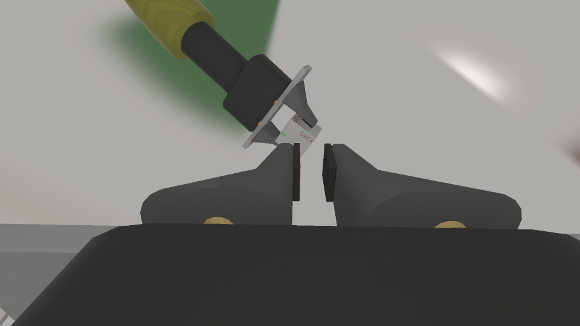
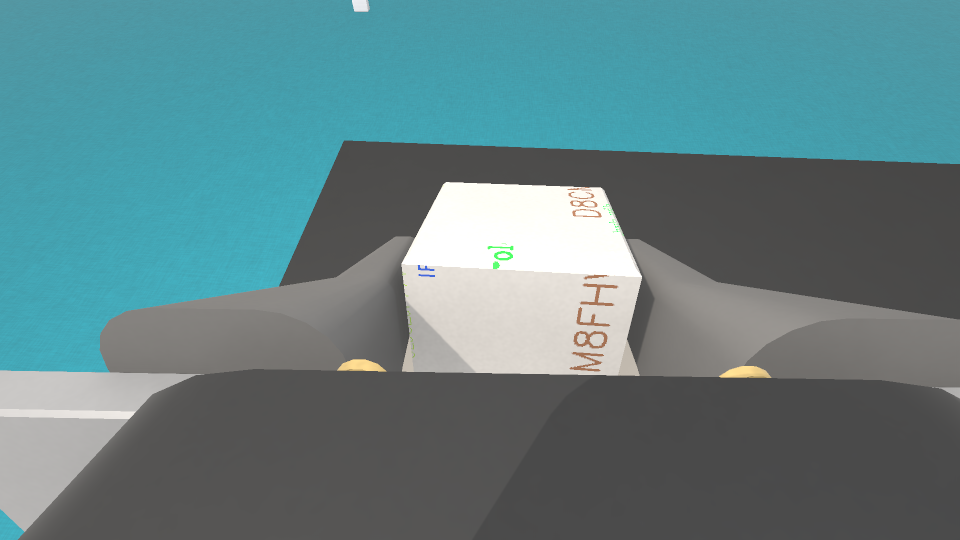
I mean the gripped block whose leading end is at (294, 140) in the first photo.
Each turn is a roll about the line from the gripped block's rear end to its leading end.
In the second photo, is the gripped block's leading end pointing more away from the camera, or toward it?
away
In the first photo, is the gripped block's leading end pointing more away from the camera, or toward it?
toward
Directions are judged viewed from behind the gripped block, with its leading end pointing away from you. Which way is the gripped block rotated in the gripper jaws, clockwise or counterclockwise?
clockwise
